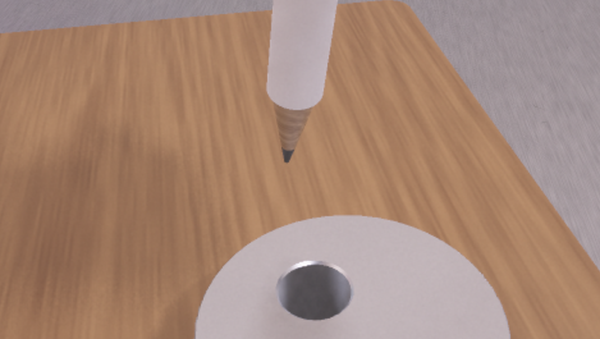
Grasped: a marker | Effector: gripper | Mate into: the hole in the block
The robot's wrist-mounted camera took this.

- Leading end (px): (286, 161)
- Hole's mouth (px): (314, 289)
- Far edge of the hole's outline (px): (313, 262)
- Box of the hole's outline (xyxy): [278, 262, 351, 318]
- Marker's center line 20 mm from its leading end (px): (293, 104)
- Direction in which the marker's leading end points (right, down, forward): [-0.11, 0.69, 0.72]
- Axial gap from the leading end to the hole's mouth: 19.7 mm
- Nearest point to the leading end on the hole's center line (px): (314, 226)
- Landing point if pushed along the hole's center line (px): (288, 221)

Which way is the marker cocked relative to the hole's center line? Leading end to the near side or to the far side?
Far side

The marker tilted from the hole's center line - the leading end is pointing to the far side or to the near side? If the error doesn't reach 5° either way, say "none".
Far side

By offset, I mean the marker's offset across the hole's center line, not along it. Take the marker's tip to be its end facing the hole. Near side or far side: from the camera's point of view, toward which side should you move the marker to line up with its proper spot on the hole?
Near side

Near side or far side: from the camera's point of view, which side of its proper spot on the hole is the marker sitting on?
Far side

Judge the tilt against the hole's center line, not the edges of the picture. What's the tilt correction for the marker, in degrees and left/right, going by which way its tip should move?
6° right

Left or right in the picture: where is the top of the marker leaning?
Right

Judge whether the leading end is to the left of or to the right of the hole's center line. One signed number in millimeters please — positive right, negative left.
-6.1
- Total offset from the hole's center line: 24.3 mm
